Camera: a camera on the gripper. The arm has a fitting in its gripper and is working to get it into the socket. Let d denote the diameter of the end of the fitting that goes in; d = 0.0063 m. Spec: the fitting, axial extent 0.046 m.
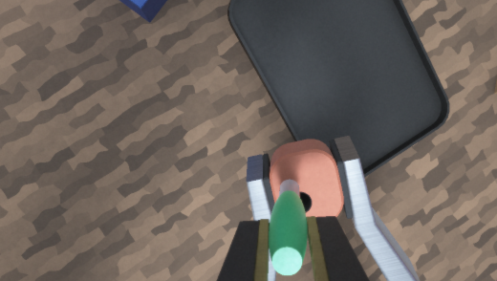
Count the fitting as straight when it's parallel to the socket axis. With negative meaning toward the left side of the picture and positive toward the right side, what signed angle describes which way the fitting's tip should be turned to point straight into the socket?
-2°
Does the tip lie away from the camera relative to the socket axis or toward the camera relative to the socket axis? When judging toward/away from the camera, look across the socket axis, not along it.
toward
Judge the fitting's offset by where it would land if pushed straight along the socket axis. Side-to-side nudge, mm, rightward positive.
3 mm
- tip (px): (289, 188)
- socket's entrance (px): (300, 202)
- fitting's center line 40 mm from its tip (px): (287, 248)
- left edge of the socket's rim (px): (289, 203)
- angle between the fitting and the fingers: 3°
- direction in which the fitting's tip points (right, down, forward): [0.03, -0.13, 0.99]
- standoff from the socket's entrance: 3 mm
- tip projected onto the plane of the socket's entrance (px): (289, 186)
